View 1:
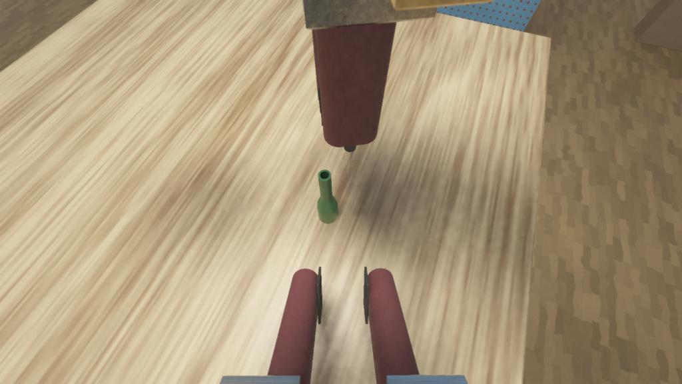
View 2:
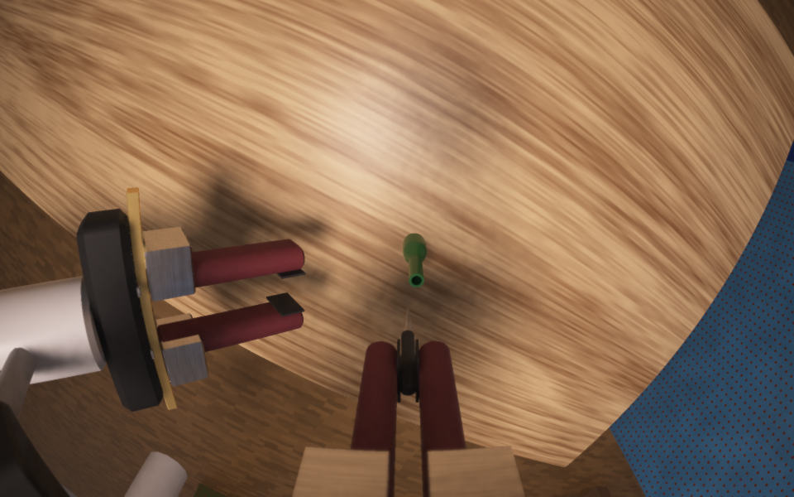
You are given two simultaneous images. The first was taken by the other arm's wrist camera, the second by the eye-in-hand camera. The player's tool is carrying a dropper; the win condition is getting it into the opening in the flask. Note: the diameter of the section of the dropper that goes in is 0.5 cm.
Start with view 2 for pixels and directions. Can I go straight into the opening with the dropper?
Not yet. Shift the dropper 5.4 mm right and 14.3 mm closer to the camera. Then slide it straight in.
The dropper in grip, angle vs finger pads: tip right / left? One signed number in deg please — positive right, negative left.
0
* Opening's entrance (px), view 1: (324, 175)
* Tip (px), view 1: (348, 173)
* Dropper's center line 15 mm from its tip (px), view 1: (349, 159)
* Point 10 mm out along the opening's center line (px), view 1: (323, 166)
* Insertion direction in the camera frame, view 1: [0.00, 0.47, 0.88]
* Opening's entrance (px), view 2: (416, 280)
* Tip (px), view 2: (407, 308)
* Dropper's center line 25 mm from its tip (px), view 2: (407, 333)
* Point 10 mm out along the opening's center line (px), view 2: (417, 288)
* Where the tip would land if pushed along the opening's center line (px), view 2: (407, 303)
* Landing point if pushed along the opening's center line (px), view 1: (348, 179)
